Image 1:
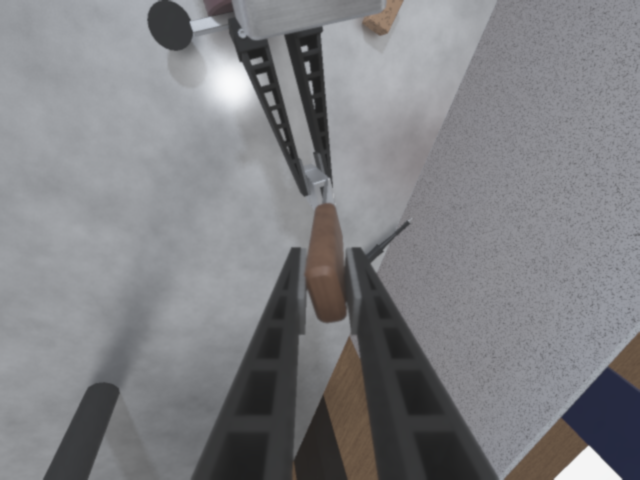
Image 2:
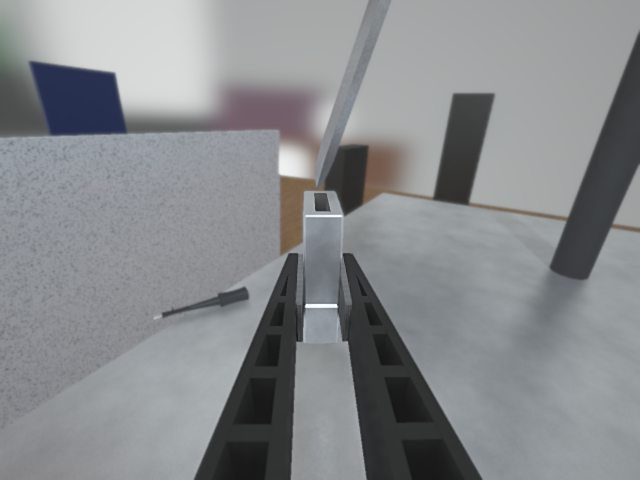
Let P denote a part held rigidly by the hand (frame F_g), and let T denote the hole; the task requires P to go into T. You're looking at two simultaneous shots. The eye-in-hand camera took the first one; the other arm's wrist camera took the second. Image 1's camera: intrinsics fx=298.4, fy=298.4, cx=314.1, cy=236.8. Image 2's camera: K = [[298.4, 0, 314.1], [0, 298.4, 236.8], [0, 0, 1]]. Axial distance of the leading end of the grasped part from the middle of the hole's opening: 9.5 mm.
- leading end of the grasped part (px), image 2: [317, 178]
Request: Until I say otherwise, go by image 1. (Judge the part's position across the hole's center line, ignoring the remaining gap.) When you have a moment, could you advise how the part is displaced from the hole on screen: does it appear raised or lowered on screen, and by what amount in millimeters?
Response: Raised, 9.4 mm
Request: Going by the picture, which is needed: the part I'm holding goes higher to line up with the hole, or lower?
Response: lower
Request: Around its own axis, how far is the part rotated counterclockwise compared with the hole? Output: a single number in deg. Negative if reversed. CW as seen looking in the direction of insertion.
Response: +2
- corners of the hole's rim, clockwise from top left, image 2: [314, 193], [326, 193], [330, 211], [315, 211]
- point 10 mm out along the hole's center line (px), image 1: [330, 206]
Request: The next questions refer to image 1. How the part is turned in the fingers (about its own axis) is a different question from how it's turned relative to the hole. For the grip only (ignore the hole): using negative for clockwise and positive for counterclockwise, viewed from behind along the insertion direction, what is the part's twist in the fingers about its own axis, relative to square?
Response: 15°
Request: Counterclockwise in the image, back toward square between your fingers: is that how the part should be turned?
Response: No
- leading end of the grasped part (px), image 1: [330, 192]
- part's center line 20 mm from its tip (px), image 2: [341, 108]
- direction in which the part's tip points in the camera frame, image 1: [0.06, -0.44, 0.90]
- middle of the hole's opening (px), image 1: [326, 201]
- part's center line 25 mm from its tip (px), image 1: [329, 205]
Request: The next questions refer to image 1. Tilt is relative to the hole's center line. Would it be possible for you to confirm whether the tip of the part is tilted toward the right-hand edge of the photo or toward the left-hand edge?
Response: It is tilted toward the right-hand edge.
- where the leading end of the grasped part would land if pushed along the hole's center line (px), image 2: [316, 209]
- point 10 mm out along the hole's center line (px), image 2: [322, 171]
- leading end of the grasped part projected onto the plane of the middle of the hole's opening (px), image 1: [326, 188]
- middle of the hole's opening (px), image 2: [321, 201]
